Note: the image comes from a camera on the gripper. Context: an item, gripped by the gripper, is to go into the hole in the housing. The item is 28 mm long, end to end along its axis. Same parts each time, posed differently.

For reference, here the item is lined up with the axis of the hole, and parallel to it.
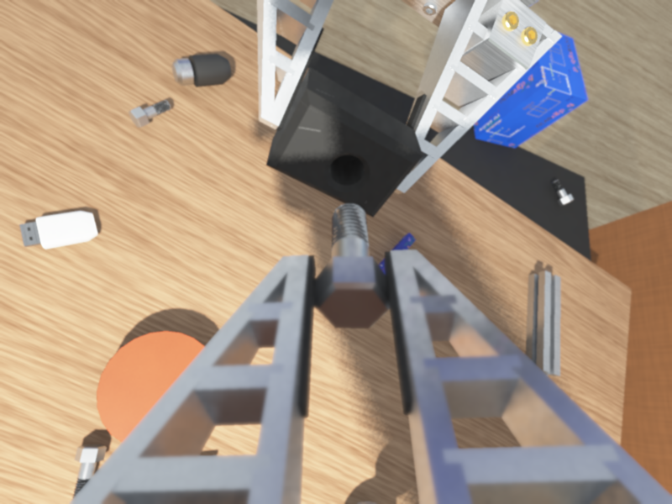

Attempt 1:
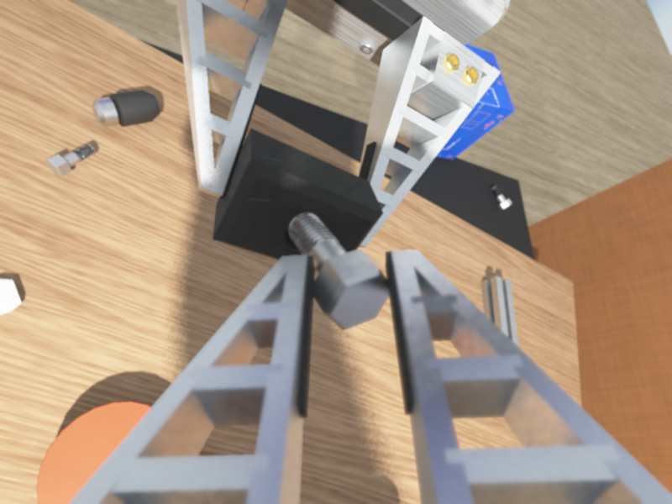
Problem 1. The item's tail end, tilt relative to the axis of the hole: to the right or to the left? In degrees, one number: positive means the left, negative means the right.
-16.8

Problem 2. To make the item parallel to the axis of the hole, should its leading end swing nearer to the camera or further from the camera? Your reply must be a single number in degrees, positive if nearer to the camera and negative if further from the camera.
1.6

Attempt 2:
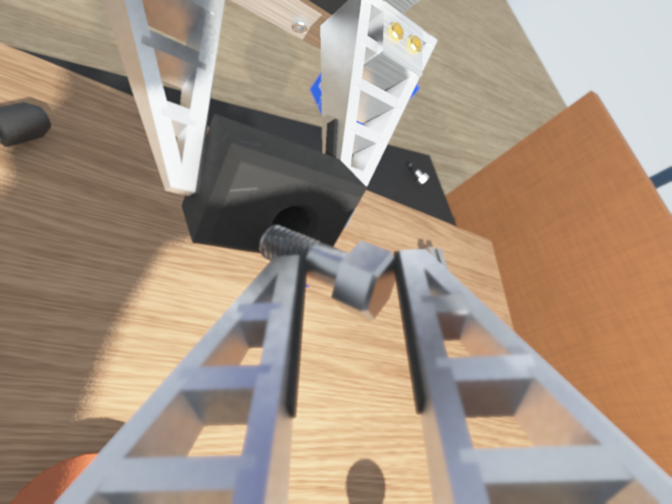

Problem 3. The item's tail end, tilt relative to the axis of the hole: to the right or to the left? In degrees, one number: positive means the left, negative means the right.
-31.4

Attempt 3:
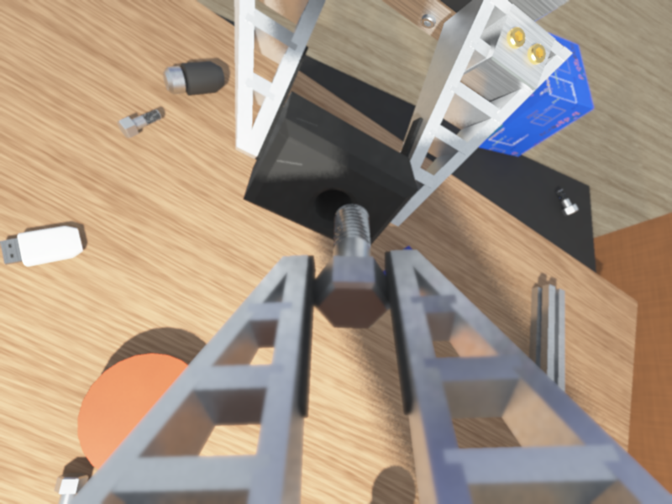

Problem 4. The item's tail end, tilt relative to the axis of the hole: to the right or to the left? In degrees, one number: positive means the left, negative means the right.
1.3

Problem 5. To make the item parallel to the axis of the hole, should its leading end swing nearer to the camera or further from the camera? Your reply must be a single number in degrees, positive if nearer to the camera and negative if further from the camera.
0.5

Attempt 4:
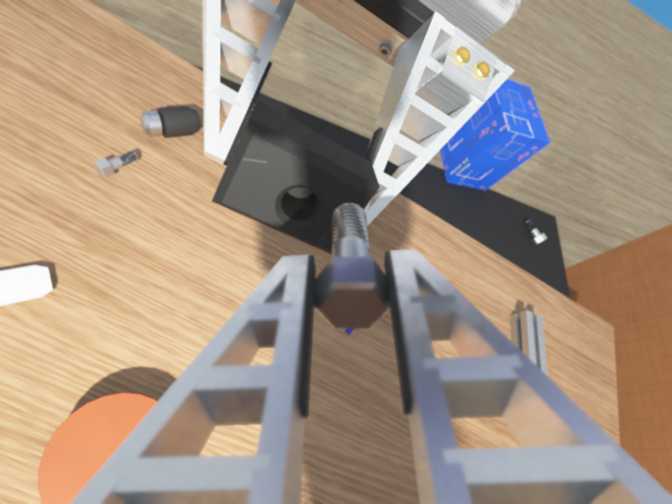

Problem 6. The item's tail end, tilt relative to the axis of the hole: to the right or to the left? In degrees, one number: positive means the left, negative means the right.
3.4

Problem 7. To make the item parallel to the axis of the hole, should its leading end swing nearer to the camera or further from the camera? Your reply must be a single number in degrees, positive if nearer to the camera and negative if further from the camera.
-7.0

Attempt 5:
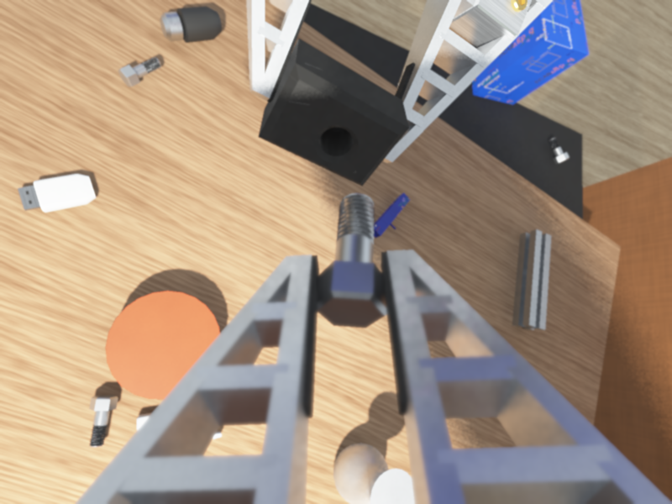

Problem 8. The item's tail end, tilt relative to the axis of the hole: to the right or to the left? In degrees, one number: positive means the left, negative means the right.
5.0

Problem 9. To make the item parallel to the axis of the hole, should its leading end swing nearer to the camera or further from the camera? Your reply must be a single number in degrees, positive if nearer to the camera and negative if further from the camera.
-4.2
